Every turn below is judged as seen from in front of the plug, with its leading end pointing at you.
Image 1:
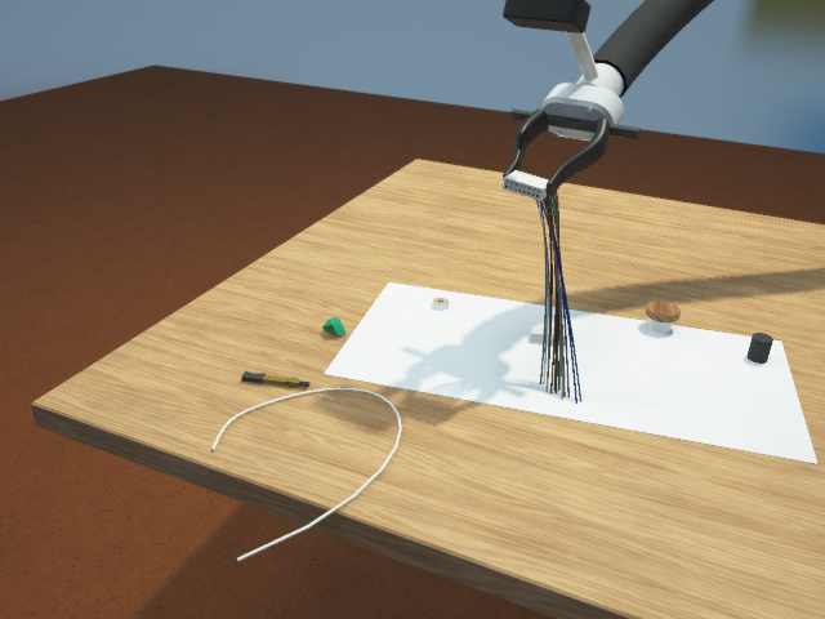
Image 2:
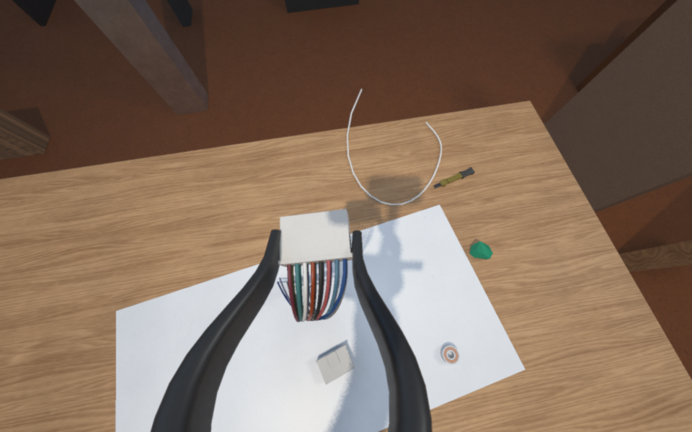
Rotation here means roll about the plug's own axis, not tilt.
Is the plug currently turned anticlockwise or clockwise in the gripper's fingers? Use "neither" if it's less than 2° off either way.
Clockwise
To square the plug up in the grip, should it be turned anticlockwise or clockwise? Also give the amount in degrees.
7° anticlockwise
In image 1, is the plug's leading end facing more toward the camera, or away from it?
Toward
